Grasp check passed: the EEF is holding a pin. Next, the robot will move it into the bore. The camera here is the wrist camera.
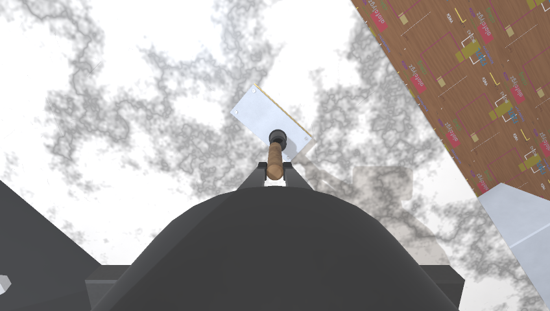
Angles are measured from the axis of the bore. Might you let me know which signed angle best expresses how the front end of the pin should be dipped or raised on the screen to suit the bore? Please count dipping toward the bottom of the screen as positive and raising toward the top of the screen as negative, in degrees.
+2.5°
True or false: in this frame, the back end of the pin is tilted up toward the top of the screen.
False
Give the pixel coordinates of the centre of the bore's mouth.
(278, 144)
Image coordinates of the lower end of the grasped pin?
(275, 147)
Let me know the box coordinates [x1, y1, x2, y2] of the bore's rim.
[272, 138, 284, 149]
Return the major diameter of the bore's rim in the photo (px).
12 px
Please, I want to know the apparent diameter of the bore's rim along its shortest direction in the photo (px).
12 px
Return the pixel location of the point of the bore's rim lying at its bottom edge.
(278, 150)
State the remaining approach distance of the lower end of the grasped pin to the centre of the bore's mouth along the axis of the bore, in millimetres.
Unclear from nearly end-on: about 0 to 23 mm. A side view would help.
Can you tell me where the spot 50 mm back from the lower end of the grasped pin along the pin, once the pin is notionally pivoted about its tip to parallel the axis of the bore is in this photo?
(275, 161)
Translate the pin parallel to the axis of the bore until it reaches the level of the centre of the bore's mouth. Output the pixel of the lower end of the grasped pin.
(275, 144)
